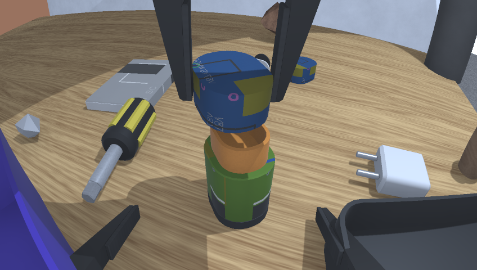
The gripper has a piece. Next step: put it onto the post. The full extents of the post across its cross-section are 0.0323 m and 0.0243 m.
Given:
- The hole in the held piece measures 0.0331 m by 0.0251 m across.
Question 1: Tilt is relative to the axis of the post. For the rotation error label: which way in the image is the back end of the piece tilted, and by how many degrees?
Right, 2°

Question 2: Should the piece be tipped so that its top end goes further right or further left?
left

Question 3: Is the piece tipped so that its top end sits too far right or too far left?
right

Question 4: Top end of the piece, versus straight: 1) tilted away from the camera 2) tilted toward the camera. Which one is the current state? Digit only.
2

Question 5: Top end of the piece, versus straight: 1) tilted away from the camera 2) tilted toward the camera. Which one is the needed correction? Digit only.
1

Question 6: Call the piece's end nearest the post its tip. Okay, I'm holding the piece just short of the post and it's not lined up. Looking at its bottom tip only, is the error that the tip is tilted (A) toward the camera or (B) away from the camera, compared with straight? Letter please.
B

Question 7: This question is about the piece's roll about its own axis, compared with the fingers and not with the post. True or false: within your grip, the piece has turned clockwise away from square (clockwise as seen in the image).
False

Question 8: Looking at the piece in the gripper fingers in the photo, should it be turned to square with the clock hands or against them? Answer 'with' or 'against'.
with

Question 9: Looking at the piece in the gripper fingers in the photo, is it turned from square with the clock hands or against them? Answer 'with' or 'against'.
against

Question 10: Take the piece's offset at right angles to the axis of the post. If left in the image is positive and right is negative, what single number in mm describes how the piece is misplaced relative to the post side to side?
+4 mm

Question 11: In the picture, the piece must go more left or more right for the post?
More right

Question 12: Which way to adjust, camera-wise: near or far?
Near.

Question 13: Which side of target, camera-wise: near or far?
Far.
